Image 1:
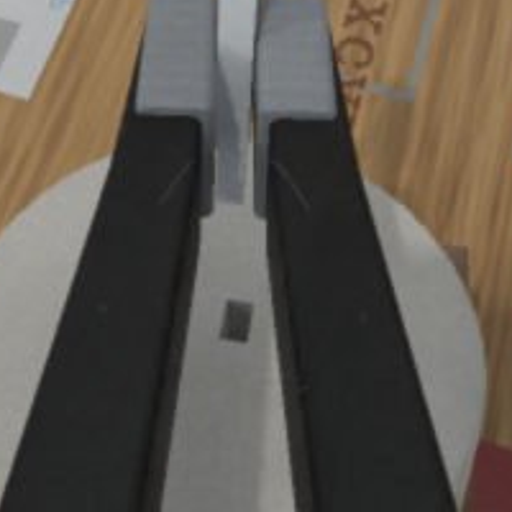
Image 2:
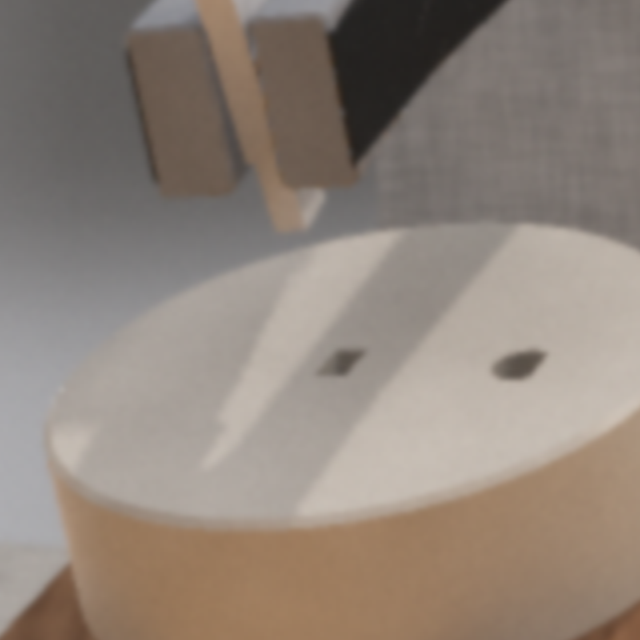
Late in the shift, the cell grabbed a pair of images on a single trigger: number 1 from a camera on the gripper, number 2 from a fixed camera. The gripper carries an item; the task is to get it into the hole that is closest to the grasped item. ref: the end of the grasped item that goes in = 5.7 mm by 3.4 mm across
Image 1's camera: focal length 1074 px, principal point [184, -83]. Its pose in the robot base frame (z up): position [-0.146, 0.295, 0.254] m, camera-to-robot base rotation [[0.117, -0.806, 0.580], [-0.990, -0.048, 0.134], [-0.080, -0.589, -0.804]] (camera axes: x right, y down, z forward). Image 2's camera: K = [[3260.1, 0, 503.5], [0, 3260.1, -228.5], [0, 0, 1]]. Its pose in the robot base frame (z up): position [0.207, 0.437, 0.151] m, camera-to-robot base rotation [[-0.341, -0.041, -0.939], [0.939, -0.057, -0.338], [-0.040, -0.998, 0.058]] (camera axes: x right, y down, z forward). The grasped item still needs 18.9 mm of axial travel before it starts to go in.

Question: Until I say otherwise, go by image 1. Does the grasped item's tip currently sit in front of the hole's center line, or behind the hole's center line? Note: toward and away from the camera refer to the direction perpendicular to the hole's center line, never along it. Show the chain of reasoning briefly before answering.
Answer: Image 1: tip at [231, 188], hole at [236, 320]
Image 2: tip at [300, 215], hole at [340, 362]
Let g be the gap along the axis, d the offset away from image 1's camera, and s the offset to the right in image 1
s ≈ -1.0 mm
In image 1 it looks 15.2 mm out along the axis: 0.57 g + 0.82 d = 15.2
In image 2 it looks 15.1 mm out along the axis: 0.91 g - 0.38 d + 0.15 s = 15.1
Solving: g = 19.0 mm, d = 5.3 mm
Answer: behind
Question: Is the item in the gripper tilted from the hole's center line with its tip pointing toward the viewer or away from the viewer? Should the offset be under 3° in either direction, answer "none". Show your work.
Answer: If it were straight, the item would be seen about 41° from end-on
It's seen about 51° from end-on
Its rear end leans 51 - 41 = 10° away from the viewer, so its tip points toward the viewer
Answer: toward
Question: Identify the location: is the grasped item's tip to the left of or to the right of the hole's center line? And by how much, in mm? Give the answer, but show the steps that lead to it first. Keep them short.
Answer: Tip at [231, 188], hole at [236, 320]
Gap along the axis ≈ 18.9 mm
Pushed straight in, it lands at [229, 285]
Its miss has a component of 7.8 px to the left
Scale that way ≈ 7.62 px/mm
Offset = 7.8 / 7.62 = 1.0 mm
Answer: 1.0 mm left
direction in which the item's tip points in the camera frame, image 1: [-0.02, 0.91, 0.42]
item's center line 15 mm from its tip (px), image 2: [261, 88]
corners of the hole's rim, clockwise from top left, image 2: [337, 349], [368, 349], [344, 376], [313, 375]
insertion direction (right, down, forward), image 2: [0.17, 0.95, 0.25]
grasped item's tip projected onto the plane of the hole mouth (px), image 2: [335, 386]
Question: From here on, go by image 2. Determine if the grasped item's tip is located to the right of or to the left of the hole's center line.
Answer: left
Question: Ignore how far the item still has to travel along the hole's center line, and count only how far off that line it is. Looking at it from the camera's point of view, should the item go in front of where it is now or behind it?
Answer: behind
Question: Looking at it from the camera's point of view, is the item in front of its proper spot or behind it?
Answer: front
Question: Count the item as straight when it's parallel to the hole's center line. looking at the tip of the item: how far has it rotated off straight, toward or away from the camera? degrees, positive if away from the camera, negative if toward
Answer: +9°
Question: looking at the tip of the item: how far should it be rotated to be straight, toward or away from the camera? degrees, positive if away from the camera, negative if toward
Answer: -9°
